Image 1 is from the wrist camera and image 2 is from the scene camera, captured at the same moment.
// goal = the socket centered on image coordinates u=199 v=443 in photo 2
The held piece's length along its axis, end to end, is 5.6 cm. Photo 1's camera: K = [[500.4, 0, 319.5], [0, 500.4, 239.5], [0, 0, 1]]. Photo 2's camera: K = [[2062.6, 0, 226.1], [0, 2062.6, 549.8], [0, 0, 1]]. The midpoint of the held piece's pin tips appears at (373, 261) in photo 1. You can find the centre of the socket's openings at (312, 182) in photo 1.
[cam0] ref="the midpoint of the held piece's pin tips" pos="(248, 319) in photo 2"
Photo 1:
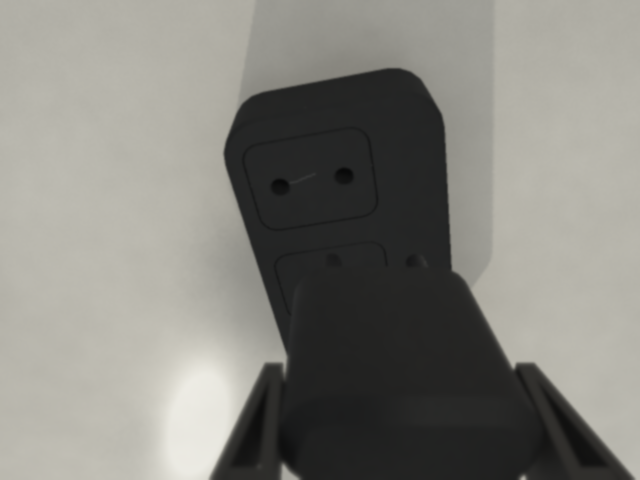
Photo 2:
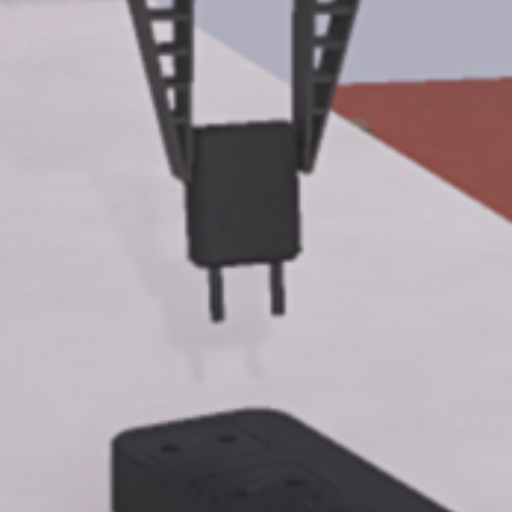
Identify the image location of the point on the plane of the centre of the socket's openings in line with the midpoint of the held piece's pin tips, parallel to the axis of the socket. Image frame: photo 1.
(361, 183)

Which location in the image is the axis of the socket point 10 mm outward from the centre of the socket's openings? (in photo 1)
(311, 199)

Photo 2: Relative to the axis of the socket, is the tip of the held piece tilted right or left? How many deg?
Right, 4°

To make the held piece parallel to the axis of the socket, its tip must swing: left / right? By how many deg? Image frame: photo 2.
Left, 4°

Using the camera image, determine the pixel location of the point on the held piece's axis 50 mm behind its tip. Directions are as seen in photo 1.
(405, 421)

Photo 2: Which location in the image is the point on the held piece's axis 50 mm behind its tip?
(239, 145)

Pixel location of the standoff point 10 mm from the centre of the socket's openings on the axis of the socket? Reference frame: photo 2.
(199, 412)

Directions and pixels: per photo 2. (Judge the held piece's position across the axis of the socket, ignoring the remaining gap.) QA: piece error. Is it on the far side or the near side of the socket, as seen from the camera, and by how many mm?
Far side, 4.5 mm

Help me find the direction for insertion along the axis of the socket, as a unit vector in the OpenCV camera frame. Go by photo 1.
[-0.01, -0.56, 0.83]

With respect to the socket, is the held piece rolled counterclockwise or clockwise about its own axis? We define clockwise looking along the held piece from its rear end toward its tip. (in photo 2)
Clockwise

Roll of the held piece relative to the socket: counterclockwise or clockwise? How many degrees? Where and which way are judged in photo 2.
Clockwise, 11°

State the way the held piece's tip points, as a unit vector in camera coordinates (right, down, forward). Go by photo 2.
[0.05, 0.97, 0.25]

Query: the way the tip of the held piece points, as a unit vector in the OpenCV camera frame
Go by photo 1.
[0.01, -0.40, 0.92]

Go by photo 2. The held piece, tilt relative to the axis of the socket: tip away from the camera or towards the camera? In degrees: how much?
Towards, 10°

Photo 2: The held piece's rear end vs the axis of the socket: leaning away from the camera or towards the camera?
Away

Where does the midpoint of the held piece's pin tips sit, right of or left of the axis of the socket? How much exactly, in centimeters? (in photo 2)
Right, 1.36 cm

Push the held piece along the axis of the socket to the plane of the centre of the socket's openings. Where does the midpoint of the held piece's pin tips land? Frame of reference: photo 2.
(244, 439)

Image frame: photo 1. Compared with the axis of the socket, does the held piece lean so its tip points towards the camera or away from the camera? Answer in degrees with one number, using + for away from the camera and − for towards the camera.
+11

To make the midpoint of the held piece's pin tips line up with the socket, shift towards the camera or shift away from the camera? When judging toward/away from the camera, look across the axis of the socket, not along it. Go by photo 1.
Towards
